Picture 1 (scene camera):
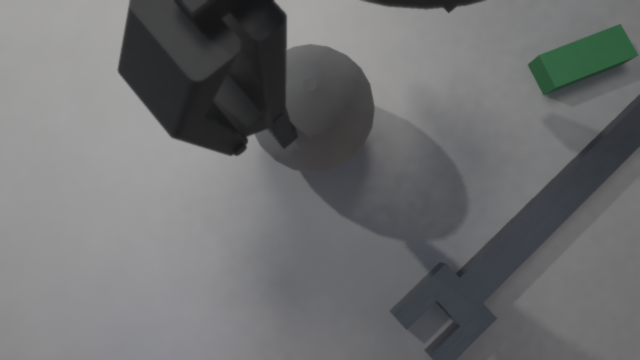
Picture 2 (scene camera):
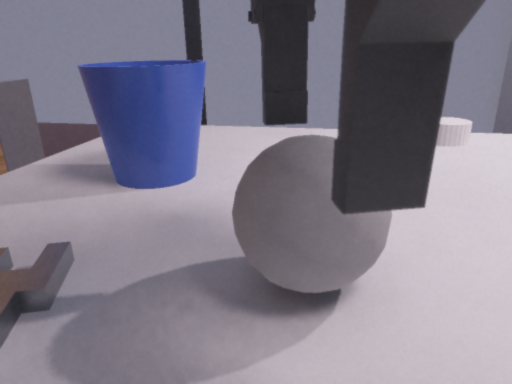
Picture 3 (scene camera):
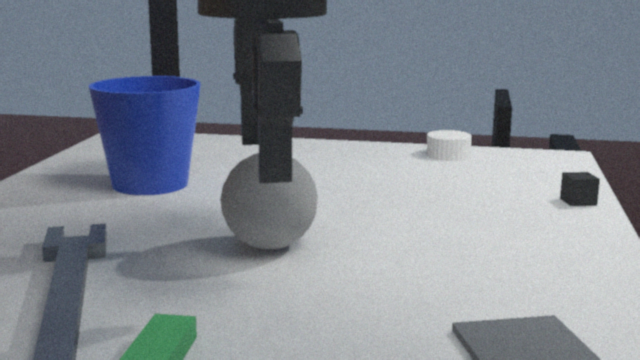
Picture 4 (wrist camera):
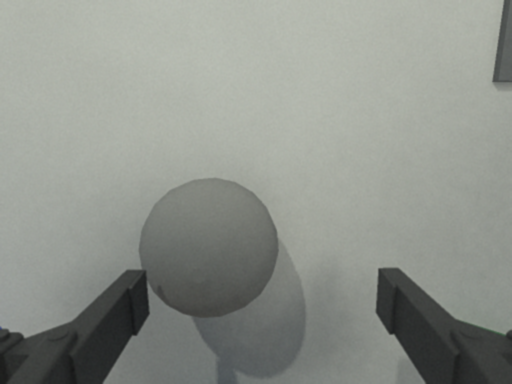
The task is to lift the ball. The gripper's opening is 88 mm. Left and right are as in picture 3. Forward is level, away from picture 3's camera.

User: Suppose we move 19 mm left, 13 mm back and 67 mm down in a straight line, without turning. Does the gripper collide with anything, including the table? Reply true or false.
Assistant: true
